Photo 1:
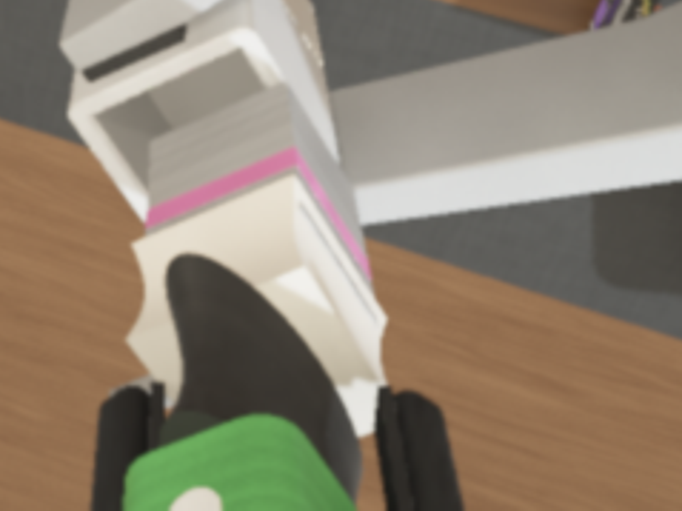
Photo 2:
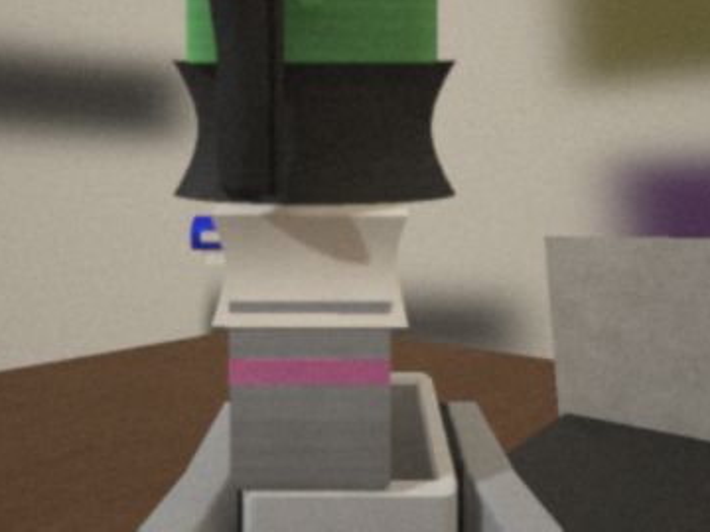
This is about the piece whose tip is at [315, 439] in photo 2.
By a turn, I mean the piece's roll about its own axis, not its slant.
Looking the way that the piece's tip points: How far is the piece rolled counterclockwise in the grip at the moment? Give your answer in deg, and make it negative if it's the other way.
30
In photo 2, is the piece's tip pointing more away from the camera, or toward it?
away
